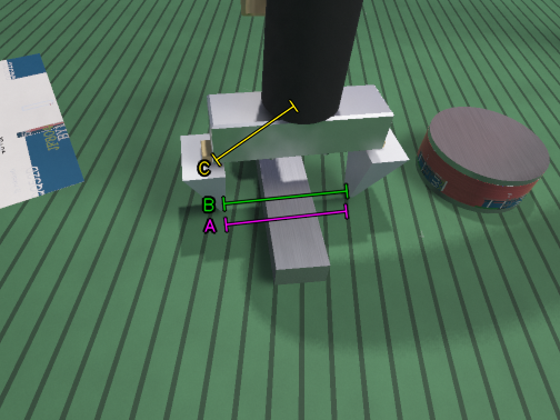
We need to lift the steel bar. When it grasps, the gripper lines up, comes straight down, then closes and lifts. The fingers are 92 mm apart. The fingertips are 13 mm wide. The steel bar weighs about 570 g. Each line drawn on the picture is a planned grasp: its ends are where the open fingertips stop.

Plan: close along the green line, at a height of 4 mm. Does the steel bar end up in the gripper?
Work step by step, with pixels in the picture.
Open fingertips: (224, 203) and (346, 191)
Way in: clear.
The fingers overlap it by 14 mm from their tips.
Width at the pads: 33 mm
Once gripped, the pads press on it head-on.
Weight: about 570 g
Center of mass: (285, 198), 5 mm horizontally from the middle of where it's gripped
The pads can hold that.
Answer: Yes
